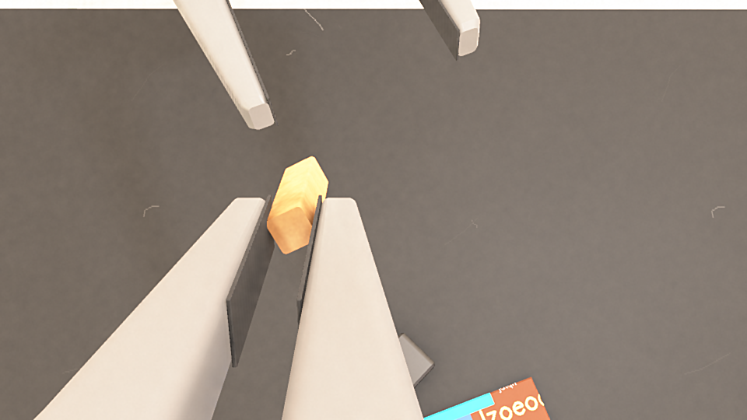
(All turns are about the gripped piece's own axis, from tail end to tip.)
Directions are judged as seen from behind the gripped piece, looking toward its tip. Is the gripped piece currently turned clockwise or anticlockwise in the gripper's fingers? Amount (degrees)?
Anticlockwise, 27 deg
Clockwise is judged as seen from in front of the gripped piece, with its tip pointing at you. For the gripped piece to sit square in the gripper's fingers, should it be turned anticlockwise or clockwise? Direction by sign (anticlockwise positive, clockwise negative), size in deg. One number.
+27
